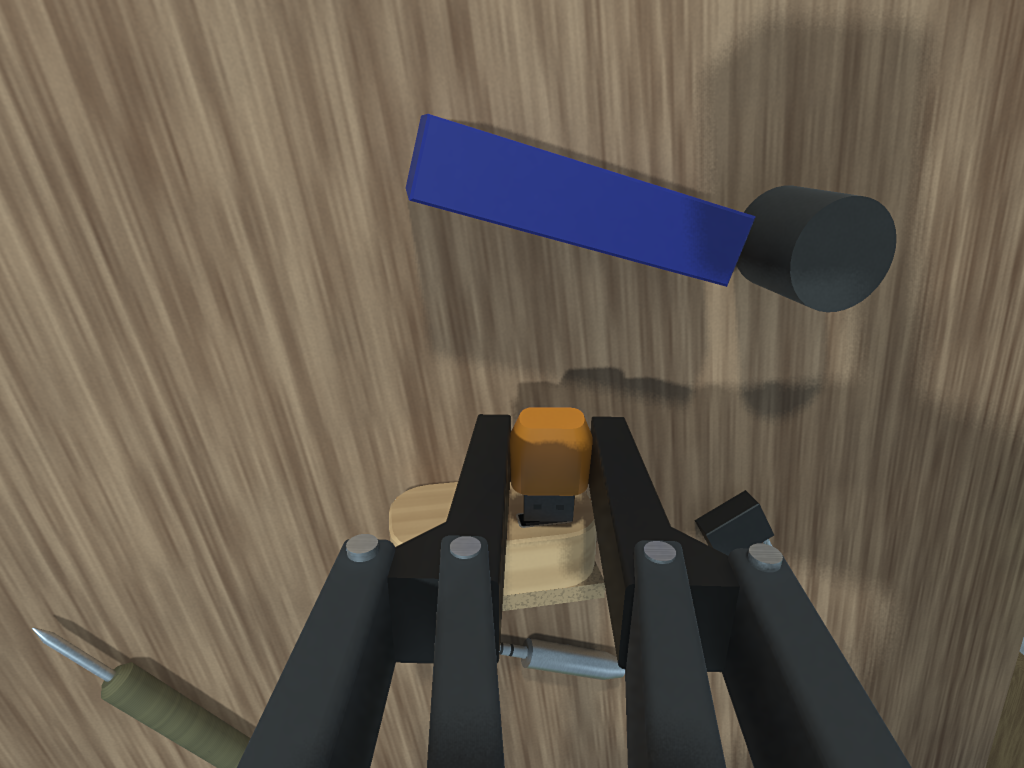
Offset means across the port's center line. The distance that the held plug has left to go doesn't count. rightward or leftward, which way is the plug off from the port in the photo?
rightward
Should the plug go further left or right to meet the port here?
left
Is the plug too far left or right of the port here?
right
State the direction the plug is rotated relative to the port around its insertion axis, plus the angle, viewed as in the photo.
clockwise, 12°
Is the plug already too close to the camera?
Yes
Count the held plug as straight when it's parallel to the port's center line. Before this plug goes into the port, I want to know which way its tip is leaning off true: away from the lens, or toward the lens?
Away from the lens
